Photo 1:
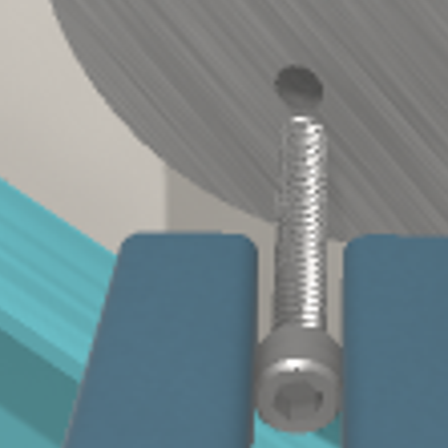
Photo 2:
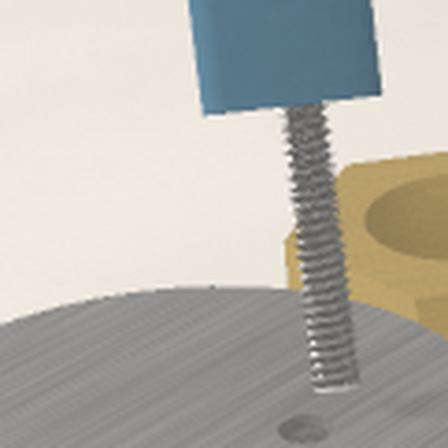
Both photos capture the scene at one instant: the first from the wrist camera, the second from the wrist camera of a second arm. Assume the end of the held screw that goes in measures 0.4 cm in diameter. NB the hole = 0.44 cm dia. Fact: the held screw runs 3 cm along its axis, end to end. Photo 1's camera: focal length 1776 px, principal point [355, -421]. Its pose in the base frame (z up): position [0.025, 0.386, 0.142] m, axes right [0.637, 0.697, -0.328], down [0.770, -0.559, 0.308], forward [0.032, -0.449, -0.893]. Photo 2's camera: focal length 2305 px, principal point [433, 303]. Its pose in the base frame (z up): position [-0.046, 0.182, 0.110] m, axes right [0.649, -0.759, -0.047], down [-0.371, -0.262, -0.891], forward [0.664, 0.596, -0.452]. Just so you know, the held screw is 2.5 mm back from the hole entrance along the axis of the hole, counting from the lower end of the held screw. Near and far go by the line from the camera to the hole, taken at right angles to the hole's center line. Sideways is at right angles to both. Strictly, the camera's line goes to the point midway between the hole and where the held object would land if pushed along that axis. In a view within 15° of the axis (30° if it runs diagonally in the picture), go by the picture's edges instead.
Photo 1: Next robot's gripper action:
Swing the held screw's back end 17° left and 11° away from the camera, pivoting on its tip. Move the held screw 2.3 mm left and 1.8 mm toward the camera. Then slide it straight in.
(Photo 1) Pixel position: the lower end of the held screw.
[303, 134]
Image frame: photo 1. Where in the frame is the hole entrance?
[299, 88]
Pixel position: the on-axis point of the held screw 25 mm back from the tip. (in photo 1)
[298, 348]
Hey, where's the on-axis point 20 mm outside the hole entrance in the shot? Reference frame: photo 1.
[203, 240]
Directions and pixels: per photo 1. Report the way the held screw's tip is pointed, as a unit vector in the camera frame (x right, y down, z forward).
[-0.02, -0.30, 0.95]
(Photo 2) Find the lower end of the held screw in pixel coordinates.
[337, 389]
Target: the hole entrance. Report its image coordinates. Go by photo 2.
[306, 428]
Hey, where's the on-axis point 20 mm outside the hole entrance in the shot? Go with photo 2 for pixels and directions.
[286, 187]
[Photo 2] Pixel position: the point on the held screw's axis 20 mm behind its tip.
[306, 126]
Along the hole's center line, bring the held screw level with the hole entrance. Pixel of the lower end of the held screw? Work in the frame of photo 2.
[339, 417]
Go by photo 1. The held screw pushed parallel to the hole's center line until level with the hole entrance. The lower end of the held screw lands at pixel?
[313, 117]
